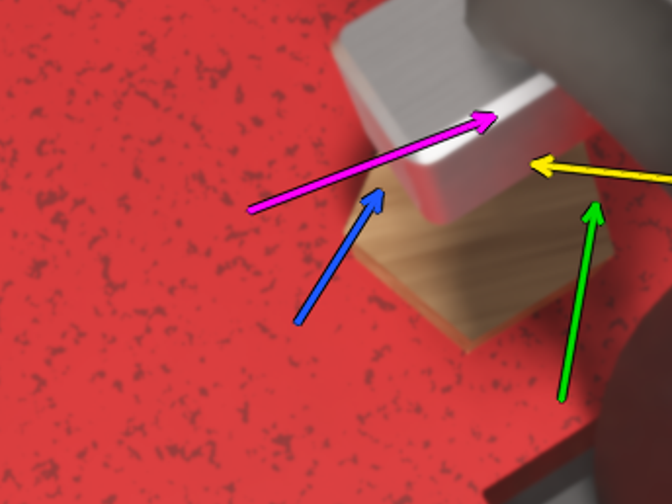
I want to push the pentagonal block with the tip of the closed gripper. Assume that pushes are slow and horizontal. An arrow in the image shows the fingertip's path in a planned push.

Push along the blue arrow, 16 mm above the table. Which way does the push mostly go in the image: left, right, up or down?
up

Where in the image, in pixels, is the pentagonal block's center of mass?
[479, 216]

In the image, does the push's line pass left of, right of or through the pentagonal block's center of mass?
Left of it

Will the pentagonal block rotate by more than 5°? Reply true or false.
true
